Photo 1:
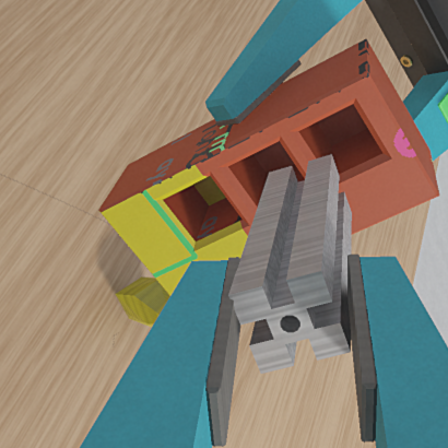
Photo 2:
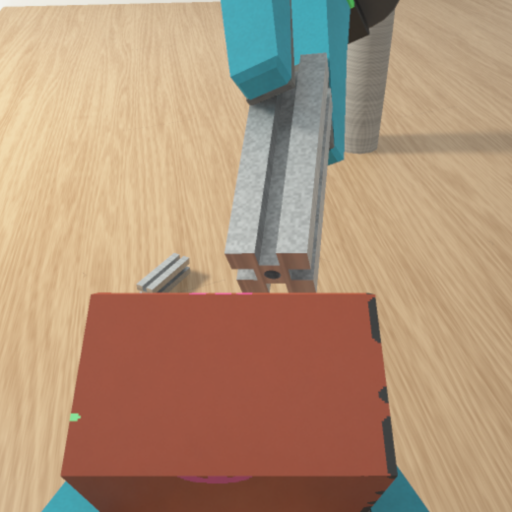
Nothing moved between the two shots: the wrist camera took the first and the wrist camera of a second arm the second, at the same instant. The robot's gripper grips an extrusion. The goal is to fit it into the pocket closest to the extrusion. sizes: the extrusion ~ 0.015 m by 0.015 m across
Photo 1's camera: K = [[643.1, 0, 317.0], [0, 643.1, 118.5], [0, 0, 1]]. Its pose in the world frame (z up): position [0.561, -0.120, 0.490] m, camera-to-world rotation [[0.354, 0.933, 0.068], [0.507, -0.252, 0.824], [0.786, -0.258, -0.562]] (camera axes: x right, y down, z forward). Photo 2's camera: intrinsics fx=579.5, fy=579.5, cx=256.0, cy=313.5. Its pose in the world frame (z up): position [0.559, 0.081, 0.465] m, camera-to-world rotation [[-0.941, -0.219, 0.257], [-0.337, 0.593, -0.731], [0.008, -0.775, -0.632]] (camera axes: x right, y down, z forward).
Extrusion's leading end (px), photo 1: [310, 192]
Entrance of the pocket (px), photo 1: [340, 145]
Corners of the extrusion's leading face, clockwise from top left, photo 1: [269, 172], [331, 154], [351, 212], [290, 229]
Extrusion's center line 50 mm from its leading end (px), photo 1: [290, 323]
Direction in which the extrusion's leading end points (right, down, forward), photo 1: [0.05, -0.30, 0.95]
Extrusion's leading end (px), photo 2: [272, 274]
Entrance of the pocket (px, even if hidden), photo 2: [272, 340]
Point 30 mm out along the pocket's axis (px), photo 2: [269, 198]
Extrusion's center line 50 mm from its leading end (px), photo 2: [296, 83]
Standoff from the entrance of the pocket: 17.7 mm
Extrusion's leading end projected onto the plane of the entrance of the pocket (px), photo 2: [274, 359]
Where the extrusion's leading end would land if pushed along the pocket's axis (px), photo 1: [315, 155]
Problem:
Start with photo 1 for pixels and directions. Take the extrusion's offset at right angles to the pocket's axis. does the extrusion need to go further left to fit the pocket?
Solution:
no
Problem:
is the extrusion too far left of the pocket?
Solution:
yes
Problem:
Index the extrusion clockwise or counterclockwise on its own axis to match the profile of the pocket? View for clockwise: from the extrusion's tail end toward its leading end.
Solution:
Counterclockwise
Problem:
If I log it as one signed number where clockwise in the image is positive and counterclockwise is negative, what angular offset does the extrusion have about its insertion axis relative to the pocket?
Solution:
12°
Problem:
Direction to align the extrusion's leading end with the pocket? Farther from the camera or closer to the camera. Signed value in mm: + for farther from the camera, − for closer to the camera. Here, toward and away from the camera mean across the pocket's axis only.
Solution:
-3.6
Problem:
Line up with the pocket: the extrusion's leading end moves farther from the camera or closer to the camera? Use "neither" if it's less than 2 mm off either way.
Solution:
Closer
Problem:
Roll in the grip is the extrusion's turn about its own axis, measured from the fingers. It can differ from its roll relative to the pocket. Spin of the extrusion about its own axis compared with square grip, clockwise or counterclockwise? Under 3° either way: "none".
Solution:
Counterclockwise
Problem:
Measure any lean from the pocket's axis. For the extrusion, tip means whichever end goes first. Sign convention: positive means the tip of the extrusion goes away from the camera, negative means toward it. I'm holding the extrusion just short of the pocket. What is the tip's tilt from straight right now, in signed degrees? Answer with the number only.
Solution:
8
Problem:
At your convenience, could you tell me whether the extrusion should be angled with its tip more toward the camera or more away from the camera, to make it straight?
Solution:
Toward
